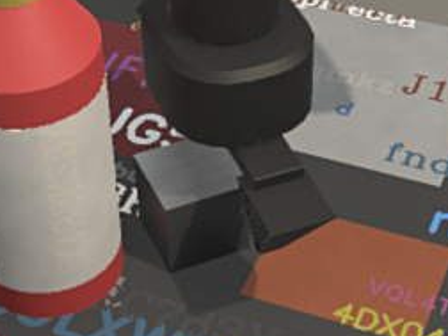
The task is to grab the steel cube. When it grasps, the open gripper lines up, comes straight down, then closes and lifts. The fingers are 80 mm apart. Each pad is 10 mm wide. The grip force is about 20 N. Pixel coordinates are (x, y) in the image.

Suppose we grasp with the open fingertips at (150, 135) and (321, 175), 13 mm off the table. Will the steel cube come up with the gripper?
No.
